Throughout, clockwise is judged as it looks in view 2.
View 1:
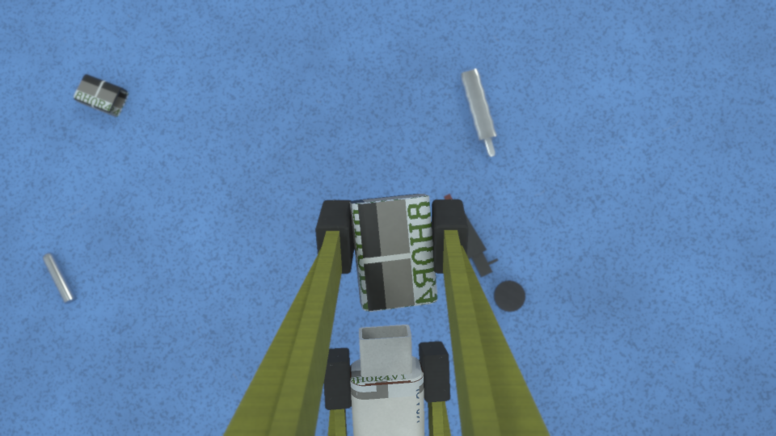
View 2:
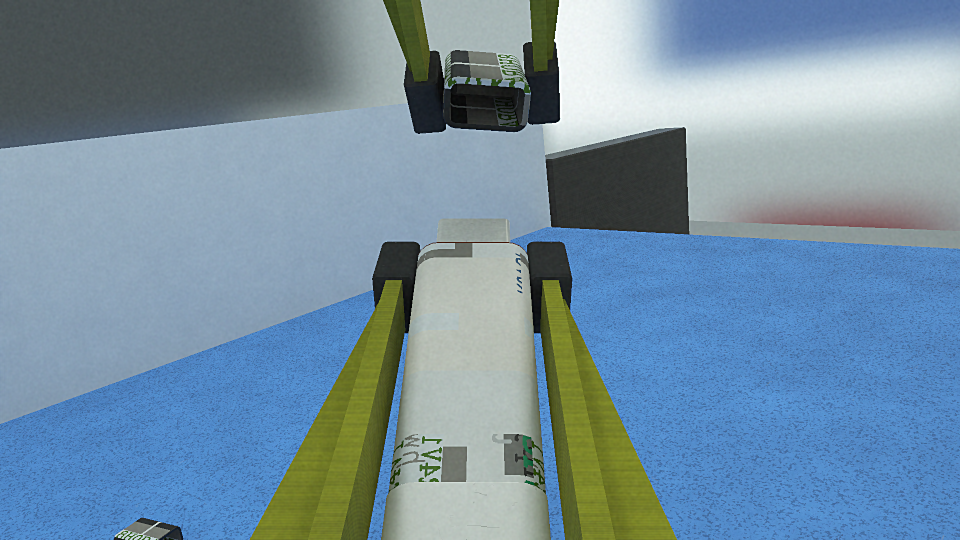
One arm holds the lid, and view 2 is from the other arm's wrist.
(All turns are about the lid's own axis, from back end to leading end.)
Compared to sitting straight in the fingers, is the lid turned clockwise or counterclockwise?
clockwise

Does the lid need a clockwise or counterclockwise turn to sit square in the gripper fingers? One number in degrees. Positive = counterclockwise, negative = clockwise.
10

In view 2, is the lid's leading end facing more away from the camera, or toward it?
toward
